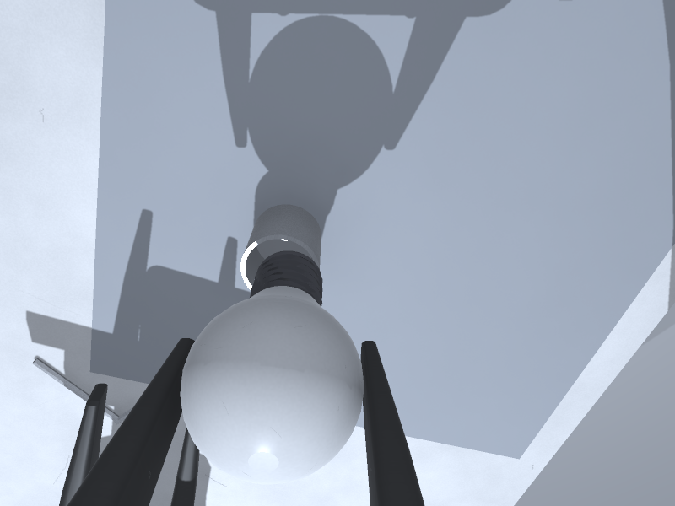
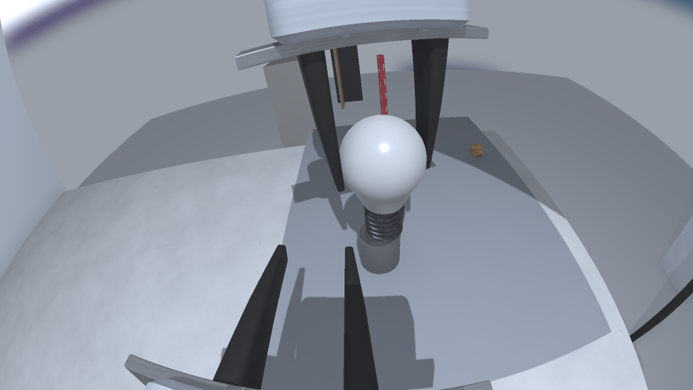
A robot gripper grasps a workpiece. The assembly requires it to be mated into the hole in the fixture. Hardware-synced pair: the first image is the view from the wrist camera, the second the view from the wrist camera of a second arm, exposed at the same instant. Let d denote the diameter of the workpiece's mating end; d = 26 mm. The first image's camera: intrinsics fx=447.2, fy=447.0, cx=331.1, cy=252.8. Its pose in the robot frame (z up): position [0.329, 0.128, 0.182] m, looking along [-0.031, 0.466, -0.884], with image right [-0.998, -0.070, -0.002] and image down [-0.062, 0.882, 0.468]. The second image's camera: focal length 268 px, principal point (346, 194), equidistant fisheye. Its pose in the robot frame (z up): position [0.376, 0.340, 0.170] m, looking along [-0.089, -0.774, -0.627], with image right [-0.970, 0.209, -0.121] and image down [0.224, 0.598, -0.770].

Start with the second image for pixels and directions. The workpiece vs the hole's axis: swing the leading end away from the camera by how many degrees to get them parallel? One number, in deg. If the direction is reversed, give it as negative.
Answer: 0

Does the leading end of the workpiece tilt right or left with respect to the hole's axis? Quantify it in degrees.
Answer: 1° left

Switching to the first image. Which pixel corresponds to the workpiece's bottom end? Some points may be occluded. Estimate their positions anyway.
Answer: (289, 278)

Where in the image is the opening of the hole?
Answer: (280, 270)

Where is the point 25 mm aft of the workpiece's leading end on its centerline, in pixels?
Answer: (284, 316)

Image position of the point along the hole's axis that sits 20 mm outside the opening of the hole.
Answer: (274, 299)

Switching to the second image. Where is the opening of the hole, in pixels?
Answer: (378, 231)

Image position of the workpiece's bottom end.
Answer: (384, 228)

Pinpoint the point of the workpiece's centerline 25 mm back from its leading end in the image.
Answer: (383, 201)

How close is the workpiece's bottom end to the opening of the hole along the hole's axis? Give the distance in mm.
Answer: 3.1 mm

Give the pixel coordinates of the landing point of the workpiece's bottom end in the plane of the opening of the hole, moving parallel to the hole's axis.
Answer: (384, 231)

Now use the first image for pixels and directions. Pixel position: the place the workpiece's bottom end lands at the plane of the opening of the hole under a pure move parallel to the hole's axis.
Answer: (290, 274)

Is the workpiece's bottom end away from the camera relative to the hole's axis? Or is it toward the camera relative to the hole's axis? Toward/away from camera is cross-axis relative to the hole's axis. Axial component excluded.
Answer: Away

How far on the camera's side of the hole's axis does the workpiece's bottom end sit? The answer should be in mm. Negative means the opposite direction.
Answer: -1.0
